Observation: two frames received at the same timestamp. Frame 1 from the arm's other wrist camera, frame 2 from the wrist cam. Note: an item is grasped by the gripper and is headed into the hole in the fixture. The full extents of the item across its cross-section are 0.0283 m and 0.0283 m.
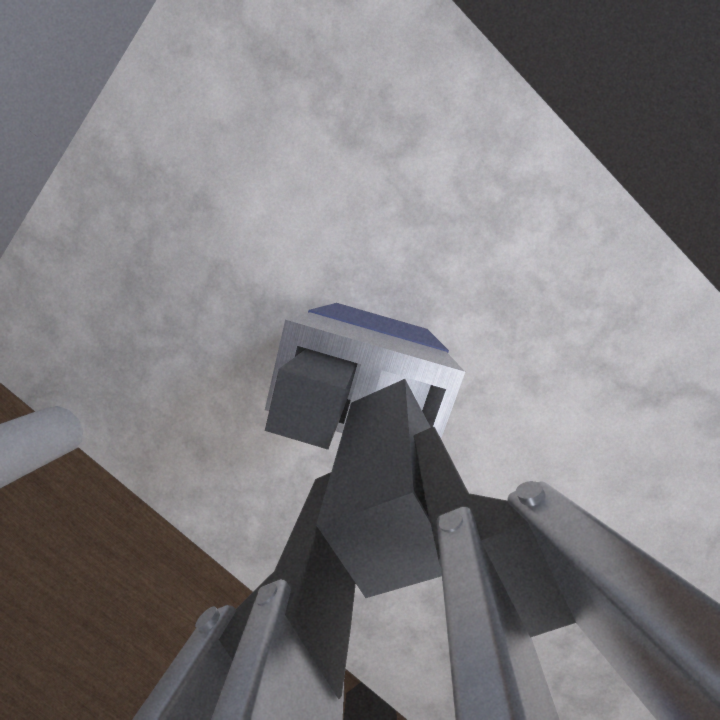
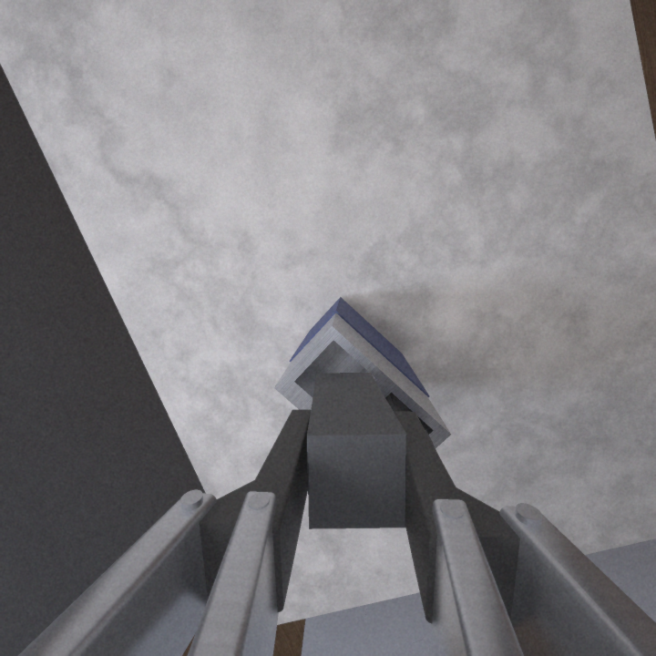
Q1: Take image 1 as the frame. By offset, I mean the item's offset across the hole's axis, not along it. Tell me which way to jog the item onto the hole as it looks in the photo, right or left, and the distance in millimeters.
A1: Right, 6.5 millimeters
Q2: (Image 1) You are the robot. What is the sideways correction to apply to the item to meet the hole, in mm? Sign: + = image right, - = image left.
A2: +6.5 mm
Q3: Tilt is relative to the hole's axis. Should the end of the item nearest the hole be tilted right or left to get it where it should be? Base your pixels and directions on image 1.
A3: left
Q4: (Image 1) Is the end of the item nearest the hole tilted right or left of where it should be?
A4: right
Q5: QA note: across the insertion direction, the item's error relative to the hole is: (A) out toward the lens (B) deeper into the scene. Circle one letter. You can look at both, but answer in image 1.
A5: A
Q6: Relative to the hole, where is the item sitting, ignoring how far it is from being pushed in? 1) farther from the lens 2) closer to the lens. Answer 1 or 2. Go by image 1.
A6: 2
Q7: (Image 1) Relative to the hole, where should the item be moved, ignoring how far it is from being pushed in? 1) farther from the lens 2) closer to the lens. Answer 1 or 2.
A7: 1
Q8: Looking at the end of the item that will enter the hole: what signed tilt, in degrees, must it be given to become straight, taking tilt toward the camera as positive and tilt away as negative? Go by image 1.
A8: -6°
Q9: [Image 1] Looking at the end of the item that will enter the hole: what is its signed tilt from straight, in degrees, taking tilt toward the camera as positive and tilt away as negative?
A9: 6°
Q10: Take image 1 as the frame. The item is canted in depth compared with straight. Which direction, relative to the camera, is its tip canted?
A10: Toward the camera
